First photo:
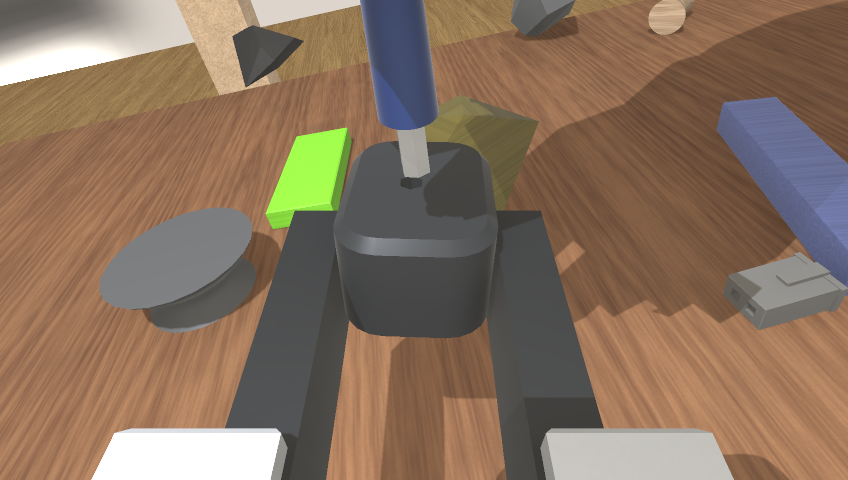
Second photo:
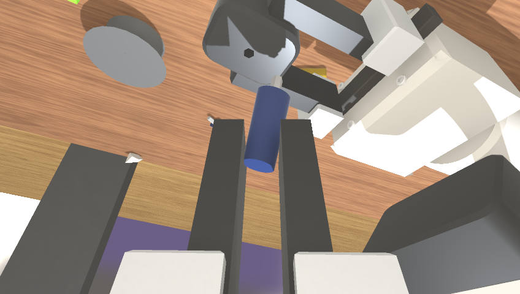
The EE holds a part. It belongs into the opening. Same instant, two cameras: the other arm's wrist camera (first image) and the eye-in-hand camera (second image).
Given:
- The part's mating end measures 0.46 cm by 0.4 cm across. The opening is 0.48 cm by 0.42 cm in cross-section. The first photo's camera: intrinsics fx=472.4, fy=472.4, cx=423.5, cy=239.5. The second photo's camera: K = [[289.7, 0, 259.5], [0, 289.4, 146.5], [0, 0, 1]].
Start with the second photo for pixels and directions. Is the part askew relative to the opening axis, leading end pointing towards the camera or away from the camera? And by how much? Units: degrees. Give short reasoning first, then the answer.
If it were straight, the part would be seen about 37° from end-on
It's seen about 42° from end-on
Its tail end leans 42 - 37 = 5° away from the camera, so its leading end points towards the camera
=> Towards, 5 deg
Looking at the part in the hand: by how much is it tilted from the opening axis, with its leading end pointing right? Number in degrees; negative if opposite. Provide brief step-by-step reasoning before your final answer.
Leading end at (277, 79)
30 mm back along its center line: (264, 137)
If it were straight, that would be at (276, 133)
The difference has a component of 10.8 px left
At about 2.91 px/mm, that's 10.8 / 2.91 = 3.7 mm
Its tail end leans asin(3.7 / 30) = 7° that way, so its leading end points right
=> 7
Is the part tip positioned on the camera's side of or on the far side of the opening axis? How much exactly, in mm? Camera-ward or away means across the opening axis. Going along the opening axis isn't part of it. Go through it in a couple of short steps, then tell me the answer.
The second photo: leading end at (277, 79), opening at (248, 53)
The first photo: leading end at (416, 171), opening at (411, 182)
Let g be the gap along the axis, d the offset away from the second photo's camera, and s the offset to the right in the second photo
s ≈ 12.6 mm
In the second photo it looks 8.1 mm out along the axis: 0.54 g + 0.84 d - 0.08 s = 8.1
In the first photo it looks 1.7 mm out along the axis: 0.85 g - 0.2 d - 0.49 s = 1.7
Solving: g = 10.3 mm, d = 4.2 mm
=> Far side, 4.2 mm
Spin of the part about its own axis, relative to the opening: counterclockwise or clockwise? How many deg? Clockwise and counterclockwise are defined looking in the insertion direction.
Counterclockwise, 11 deg
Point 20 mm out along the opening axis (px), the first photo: (409, 77)
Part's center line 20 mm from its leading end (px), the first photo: (396, 33)
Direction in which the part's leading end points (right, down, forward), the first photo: [0.12, 0.82, 0.56]
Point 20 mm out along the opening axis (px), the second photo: (244, 83)
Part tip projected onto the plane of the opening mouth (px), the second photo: (277, 64)
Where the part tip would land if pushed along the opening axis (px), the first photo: (416, 224)
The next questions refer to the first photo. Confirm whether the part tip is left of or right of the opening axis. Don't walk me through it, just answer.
Right
